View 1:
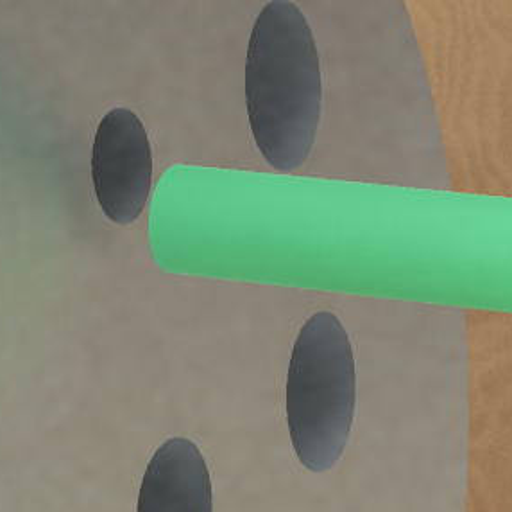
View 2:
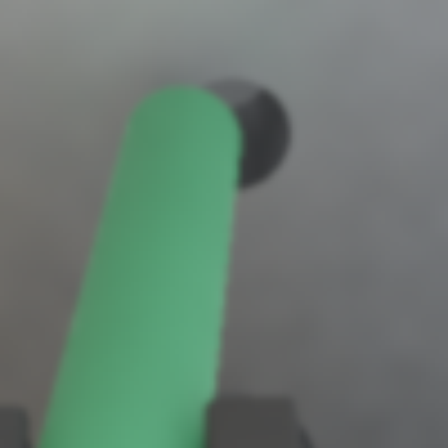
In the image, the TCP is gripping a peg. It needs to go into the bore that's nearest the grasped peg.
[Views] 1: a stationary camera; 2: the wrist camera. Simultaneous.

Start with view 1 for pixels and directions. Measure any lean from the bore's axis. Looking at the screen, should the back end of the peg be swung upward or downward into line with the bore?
upward
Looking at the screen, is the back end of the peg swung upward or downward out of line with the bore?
downward
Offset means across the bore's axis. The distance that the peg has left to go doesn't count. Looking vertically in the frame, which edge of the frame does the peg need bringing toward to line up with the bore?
The top edge
